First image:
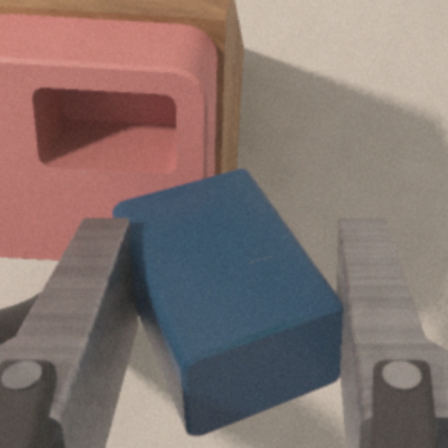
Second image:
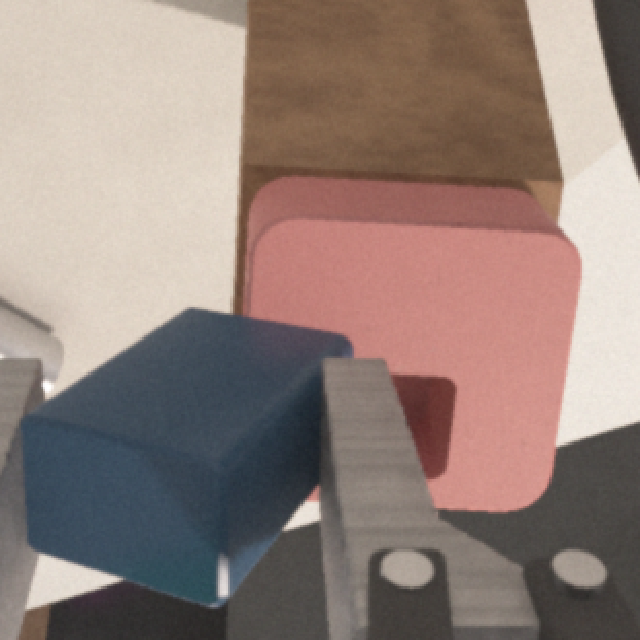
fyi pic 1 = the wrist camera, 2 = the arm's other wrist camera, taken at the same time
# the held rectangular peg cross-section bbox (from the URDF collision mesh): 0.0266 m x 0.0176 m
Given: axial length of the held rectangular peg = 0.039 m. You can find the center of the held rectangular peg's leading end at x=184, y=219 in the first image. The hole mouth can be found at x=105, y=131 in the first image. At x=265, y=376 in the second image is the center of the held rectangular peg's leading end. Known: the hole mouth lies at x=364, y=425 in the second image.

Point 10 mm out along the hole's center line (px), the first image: x=94, y=161
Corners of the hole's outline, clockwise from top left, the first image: x=30, y=86, x=176, y=95, x=176, y=174, x=39, y=166
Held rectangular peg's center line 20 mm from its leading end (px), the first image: x=223, y=290
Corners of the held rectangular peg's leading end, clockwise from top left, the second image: x=186, y=307, x=351, y=338, x=348, y=448, x=186, y=411
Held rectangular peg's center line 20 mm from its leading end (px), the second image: x=197, y=437
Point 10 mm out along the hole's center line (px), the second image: x=371, y=460
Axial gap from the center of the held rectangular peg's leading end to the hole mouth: 9.8 mm
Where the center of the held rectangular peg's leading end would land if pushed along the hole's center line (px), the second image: x=264, y=346
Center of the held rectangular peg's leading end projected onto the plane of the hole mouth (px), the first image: x=190, y=188
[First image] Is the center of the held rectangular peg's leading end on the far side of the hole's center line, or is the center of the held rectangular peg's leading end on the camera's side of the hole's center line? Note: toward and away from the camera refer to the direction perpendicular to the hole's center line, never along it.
Far side
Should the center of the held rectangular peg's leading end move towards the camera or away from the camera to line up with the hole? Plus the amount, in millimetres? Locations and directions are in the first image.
7.8 mm towards
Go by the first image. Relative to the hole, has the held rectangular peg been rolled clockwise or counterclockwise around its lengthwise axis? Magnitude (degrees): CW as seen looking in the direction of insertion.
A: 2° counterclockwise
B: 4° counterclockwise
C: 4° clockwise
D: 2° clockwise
B
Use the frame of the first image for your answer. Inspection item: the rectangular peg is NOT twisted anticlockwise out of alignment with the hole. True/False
False
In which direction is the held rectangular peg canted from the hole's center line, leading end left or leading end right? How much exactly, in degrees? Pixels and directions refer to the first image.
25° left
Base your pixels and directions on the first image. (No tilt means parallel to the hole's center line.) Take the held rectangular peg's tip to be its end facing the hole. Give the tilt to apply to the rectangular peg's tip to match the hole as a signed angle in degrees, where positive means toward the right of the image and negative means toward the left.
+25°
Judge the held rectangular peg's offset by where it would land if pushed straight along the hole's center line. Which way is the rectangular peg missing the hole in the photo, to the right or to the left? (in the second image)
It's missing it to the left.
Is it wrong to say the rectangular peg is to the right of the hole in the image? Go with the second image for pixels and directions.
Yes
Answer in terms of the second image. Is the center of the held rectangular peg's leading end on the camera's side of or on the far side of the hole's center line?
Camera's side
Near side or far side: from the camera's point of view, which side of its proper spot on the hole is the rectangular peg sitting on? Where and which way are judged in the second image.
Near side
